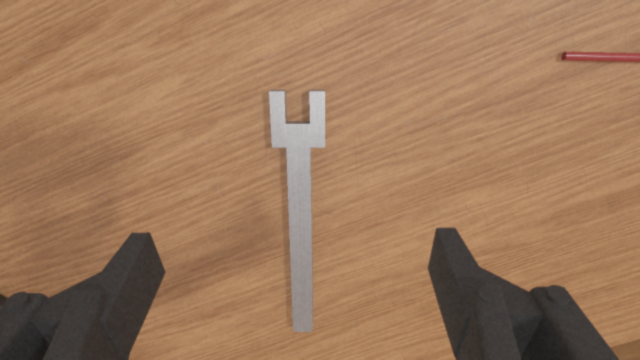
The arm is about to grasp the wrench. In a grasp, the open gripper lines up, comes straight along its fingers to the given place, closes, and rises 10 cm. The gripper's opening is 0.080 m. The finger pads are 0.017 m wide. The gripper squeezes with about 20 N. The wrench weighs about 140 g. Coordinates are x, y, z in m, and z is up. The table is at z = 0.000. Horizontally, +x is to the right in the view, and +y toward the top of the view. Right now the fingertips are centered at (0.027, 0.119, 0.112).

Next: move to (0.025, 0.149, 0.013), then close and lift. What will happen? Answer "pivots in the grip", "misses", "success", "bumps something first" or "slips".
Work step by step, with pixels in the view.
Open fingertips: (225, 98) and (382, 94)
Their height above the table: 0.013 m
Way in: clear.
Between the pads: nothing. They close 0.003 m short of it.
Answer: misses

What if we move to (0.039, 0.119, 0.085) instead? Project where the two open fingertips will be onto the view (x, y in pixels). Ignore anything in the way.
(221, 213) and (444, 209)

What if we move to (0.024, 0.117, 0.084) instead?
(180, 217) and (400, 214)

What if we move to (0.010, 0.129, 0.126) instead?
(61, 248) and (382, 244)

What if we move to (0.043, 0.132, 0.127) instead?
(190, 239) and (519, 234)
